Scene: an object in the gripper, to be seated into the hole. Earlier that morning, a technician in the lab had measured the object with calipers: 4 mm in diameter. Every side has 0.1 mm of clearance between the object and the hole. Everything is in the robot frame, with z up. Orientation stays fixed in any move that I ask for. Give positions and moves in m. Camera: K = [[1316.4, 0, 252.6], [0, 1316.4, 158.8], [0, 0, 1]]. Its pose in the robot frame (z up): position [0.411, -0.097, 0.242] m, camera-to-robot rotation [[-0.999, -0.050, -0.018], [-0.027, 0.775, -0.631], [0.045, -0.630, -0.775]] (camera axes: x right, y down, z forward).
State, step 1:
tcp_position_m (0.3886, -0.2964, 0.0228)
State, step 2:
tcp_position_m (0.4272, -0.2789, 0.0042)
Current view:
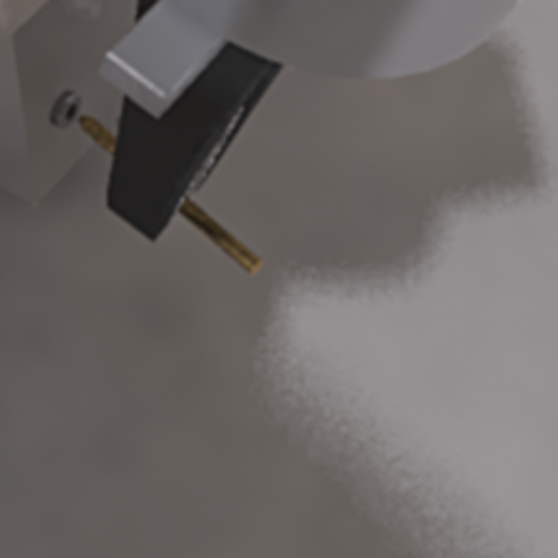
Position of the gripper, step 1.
(0.3886, -0.2964, 0.0228)
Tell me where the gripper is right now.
(0.4272, -0.2789, 0.0042)
